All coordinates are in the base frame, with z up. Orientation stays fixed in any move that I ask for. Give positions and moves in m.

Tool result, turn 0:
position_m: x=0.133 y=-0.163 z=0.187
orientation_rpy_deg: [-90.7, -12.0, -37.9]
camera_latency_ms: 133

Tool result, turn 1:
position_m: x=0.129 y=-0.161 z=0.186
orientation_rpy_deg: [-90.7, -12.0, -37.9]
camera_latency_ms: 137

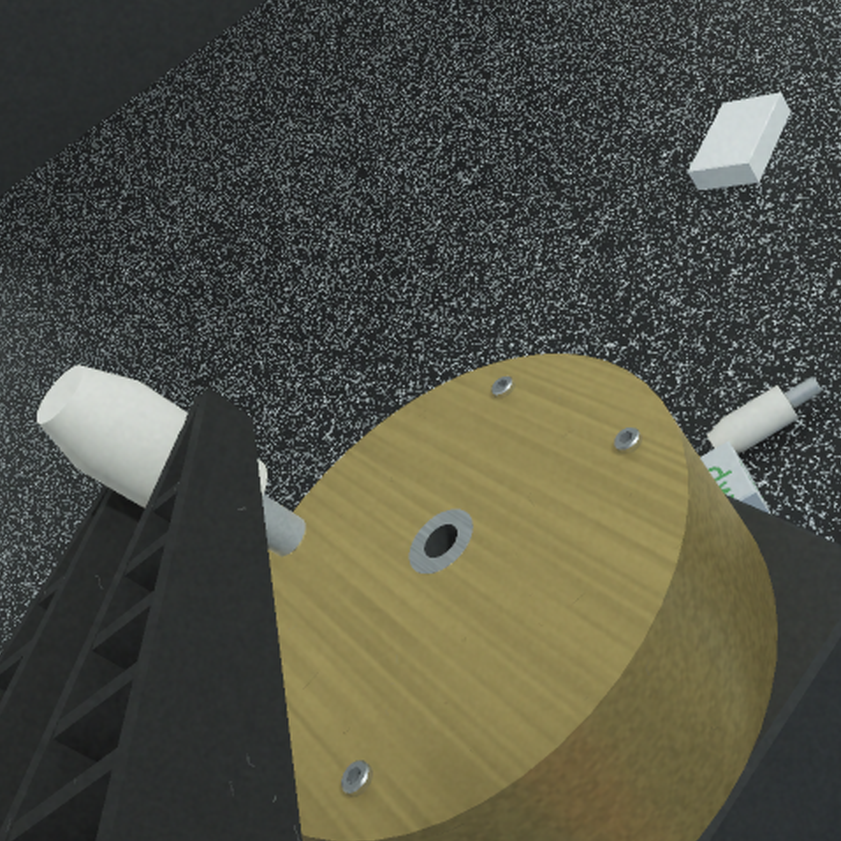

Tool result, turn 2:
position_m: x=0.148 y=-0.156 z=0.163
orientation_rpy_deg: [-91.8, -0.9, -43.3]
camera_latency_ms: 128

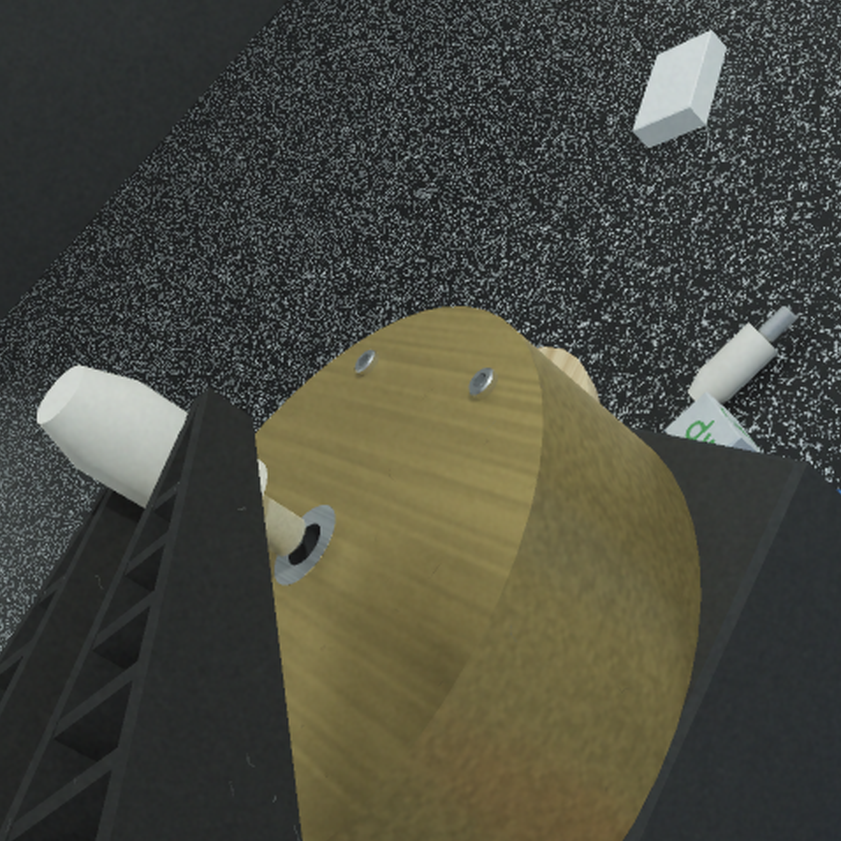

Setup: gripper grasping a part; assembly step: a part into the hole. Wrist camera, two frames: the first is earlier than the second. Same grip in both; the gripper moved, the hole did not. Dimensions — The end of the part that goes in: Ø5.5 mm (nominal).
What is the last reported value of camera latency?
128 ms
